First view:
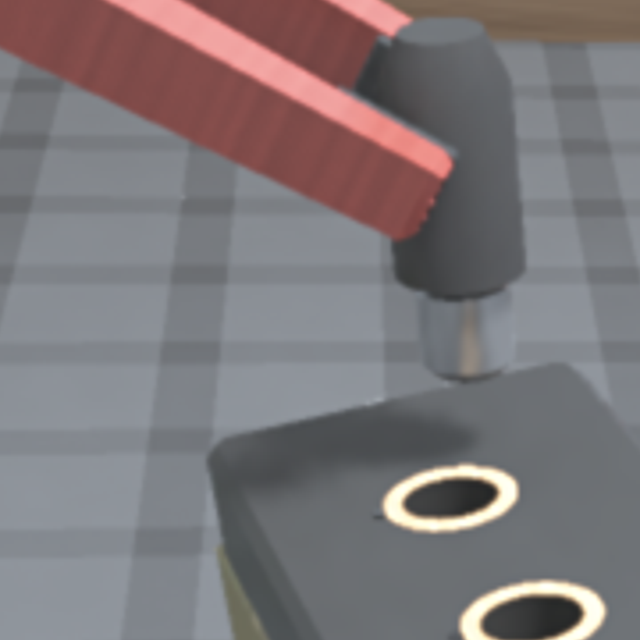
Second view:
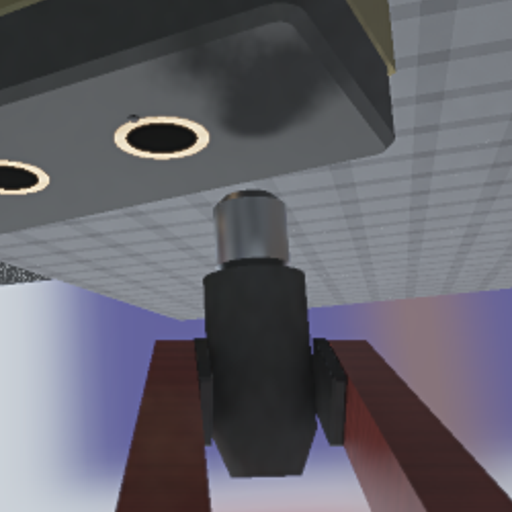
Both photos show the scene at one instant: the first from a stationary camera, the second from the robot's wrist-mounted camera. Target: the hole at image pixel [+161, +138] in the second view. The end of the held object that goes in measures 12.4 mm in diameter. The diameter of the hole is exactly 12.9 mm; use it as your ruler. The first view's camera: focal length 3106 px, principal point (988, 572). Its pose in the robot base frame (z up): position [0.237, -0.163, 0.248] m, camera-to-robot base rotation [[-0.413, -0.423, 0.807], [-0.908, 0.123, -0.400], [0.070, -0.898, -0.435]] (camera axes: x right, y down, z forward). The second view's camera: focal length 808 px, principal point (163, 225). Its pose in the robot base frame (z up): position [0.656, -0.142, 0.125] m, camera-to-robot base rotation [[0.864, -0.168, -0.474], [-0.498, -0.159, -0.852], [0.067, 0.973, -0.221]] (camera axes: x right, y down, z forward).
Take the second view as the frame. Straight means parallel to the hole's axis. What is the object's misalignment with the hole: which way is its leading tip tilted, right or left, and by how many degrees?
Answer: Left, 2 degrees

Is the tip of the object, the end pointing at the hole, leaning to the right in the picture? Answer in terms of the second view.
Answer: No
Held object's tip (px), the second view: (248, 197)
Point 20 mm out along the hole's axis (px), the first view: (429, 356)
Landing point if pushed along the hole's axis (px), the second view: (246, 139)

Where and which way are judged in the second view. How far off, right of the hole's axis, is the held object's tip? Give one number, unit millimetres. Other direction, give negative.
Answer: 14.9

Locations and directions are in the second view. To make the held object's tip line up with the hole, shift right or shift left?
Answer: Left
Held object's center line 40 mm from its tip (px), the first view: (443, 75)
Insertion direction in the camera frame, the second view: [0.00, -0.94, 0.33]
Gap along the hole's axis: 11.1 mm
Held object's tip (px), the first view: (469, 369)
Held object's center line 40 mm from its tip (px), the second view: (263, 438)

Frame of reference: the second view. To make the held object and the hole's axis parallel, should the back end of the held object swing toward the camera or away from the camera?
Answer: Toward

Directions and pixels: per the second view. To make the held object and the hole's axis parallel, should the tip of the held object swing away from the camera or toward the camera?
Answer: Away

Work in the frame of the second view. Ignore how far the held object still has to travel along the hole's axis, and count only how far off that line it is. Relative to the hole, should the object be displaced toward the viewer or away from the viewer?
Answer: Toward the viewer

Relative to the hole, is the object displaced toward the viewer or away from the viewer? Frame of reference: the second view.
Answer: Away from the viewer
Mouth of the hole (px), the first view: (450, 498)
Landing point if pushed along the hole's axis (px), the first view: (480, 445)
